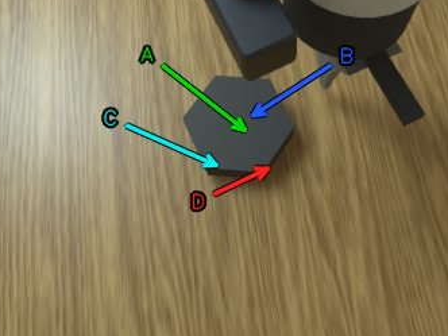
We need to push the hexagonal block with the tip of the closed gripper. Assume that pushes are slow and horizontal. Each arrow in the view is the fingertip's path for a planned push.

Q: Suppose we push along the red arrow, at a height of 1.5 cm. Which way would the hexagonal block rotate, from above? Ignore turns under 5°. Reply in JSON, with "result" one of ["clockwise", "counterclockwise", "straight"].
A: {"result": "counterclockwise"}
